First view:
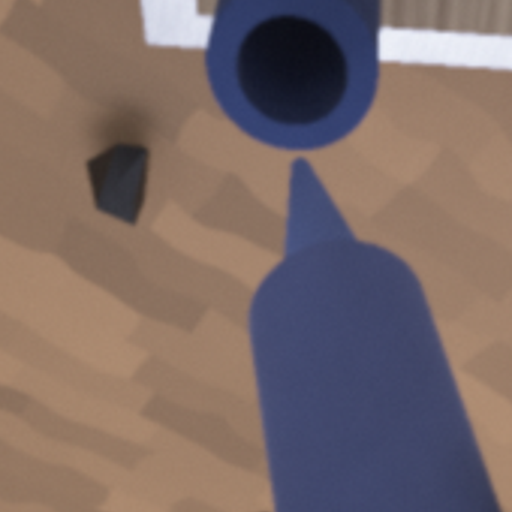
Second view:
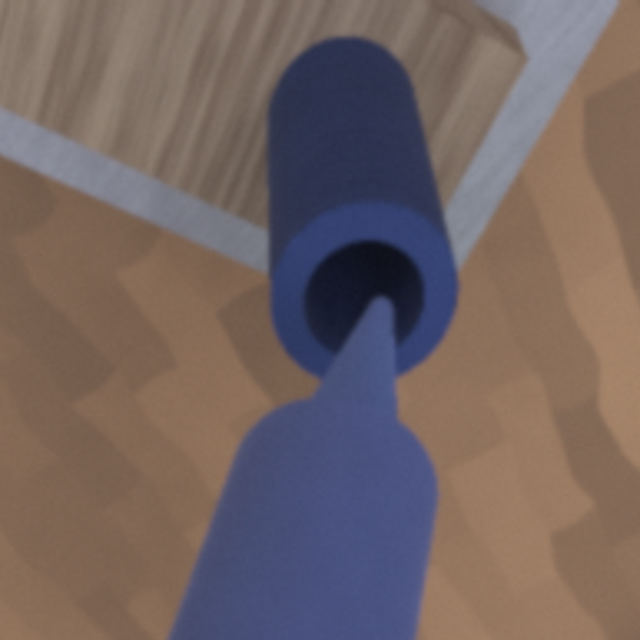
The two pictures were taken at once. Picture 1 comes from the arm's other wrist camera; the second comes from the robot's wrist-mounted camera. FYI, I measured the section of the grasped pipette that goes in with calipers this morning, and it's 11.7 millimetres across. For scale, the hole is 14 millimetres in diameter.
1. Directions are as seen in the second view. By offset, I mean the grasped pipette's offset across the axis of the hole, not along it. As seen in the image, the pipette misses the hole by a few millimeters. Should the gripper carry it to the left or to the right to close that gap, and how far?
To the left, 2 mm
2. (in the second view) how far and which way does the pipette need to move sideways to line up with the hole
2 mm left
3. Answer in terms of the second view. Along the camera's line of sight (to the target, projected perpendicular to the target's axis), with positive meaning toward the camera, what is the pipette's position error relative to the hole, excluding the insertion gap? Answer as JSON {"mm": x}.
{"mm": 5}
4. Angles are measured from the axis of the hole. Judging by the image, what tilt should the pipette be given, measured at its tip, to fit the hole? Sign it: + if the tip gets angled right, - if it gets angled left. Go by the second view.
-11°
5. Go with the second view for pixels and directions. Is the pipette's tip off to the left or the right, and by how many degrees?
The right, 11°
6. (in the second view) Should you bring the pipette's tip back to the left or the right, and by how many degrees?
The left, 11°
